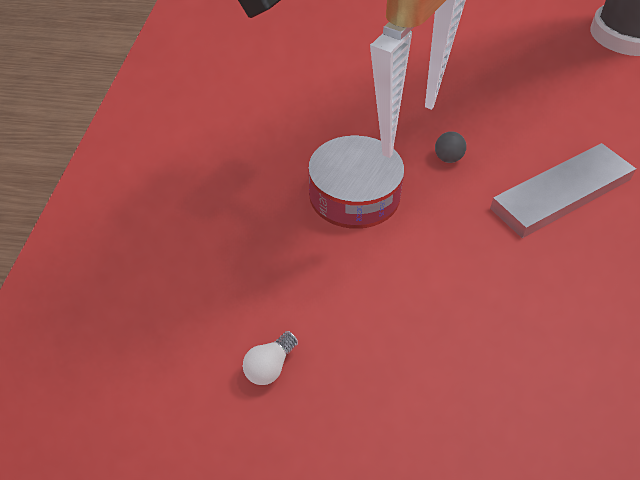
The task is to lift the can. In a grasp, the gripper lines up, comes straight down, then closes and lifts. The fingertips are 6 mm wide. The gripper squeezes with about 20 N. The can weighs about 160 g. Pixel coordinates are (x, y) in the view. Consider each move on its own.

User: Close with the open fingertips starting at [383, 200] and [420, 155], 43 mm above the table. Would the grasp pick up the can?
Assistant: No

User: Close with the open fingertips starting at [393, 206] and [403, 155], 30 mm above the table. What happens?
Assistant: A finger catches its edge, and pushes it aside.

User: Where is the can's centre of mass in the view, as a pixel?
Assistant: [355, 181]
